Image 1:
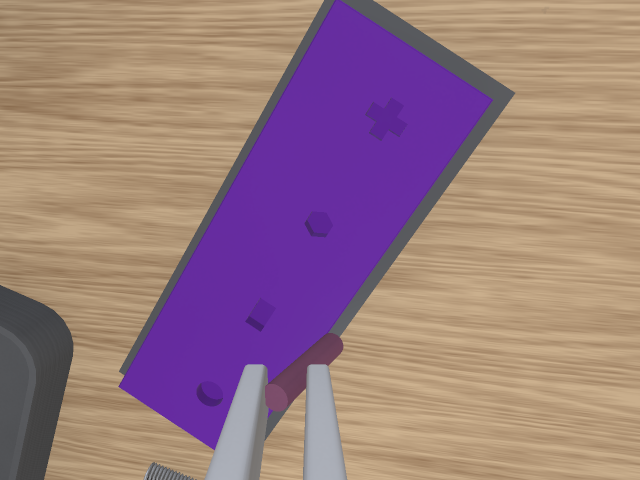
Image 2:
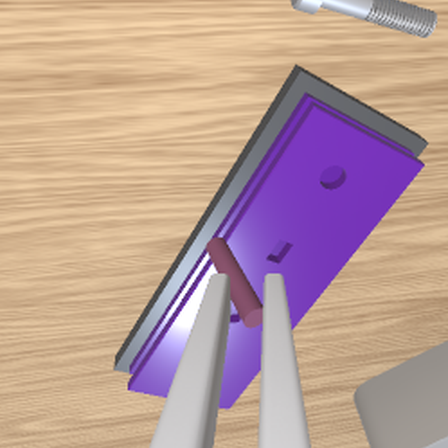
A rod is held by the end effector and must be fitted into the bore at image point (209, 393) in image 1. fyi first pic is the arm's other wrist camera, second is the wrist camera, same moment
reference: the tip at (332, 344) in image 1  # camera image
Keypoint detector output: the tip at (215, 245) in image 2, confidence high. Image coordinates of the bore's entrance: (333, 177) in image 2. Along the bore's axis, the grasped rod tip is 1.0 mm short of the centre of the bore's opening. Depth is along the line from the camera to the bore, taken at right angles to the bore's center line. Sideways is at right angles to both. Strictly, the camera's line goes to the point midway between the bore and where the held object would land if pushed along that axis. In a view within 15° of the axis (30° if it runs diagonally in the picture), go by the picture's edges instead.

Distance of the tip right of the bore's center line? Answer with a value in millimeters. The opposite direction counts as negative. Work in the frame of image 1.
23.8

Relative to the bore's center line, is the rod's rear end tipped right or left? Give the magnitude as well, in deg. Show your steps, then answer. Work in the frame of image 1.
Tip at (332, 344)
30 mm back along its center line: (277, 395)
If it were straight, that would be at (310, 405)
The difference has a component of 33.6 px left
At about 4.51 px/mm, that's 33.6 / 4.51 = 7.5 mm
Its rear end leans asin(7.5 / 30) = 14° that way, so its tip points right
=> left, 14°

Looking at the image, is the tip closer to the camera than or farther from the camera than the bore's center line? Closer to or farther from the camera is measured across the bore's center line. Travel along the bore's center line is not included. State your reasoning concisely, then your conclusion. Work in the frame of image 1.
Image 1: tip at (332, 344), bore at (209, 393)
Image 2: tip at (215, 245), bore at (333, 177)
Let g be the gap along the axis, d the offset away from image 1's camera, and s the offset to the right in image 1
s ≈ 23.8 mm
In image 1 it looks -28.7 mm out along the axis: 0.62 g + 0.78 d - 0.09 s = -28.7
In image 2 it looks 0.8 mm out along the axis: 0.59 g - 0.46 d - 0.67 s = 0.8
Solving: g = 1.1 mm, d = -35.0 mm
=> closer
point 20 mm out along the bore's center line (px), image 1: (180, 435)
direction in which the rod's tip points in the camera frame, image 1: [0.43, -0.21, 0.88]
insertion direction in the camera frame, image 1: [0.18, -0.26, 0.95]
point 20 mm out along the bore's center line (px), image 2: (354, 215)
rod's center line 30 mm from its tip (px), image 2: (253, 315)
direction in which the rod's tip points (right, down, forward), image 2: [-0.43, -0.48, 0.76]
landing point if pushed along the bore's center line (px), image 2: (215, 243)
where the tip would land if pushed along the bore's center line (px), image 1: (332, 342)

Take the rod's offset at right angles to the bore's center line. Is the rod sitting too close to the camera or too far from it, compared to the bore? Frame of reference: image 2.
Too far

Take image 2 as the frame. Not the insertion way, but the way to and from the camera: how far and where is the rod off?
10.7 mm too far from the camera

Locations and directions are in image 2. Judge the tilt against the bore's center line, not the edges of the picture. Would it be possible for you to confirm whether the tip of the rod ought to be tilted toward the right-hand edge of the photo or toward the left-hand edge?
It ought to be tilted toward the right-hand edge.

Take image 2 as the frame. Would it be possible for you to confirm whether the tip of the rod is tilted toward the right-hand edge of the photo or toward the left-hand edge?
It is tilted toward the left-hand edge.
